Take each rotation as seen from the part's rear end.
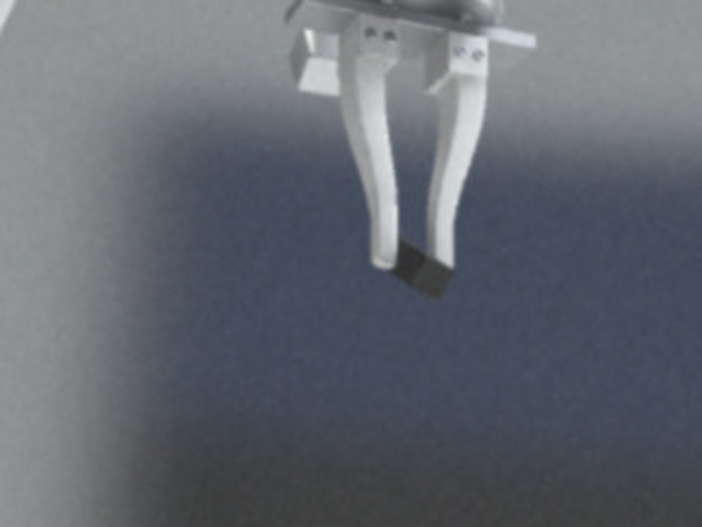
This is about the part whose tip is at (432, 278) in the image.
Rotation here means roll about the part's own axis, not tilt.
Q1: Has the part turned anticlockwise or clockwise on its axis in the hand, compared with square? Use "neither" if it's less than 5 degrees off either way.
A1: anticlockwise
